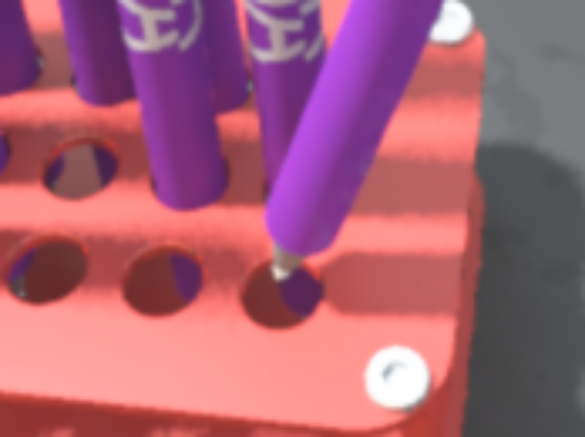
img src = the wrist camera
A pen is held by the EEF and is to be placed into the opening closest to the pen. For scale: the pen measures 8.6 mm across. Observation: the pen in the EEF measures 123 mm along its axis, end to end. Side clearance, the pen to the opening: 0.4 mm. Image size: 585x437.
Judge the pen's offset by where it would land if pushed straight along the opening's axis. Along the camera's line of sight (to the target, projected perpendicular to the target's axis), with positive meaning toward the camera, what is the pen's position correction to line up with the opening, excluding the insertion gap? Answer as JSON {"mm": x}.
{"mm": 1.3}
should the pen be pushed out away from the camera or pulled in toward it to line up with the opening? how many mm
pulled in toward the camera, 1.3 mm
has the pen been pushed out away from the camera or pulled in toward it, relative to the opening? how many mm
pushed out away from the camera, 1.3 mm
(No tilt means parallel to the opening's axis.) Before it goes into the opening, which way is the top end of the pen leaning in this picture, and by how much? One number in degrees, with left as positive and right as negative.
-18°
